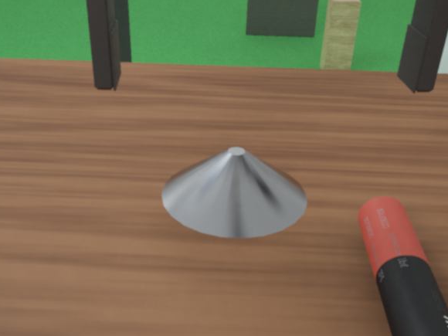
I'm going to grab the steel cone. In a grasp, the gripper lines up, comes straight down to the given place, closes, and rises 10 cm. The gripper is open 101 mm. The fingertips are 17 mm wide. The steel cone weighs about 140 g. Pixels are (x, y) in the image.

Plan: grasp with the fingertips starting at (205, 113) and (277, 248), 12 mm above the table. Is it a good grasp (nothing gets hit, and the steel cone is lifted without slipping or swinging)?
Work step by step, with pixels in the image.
Way in: clear.
The fingers overlap it by 7 mm from their tips.
They meet a corner or a slope.
That's too steep for friction to hold.
Answer: No
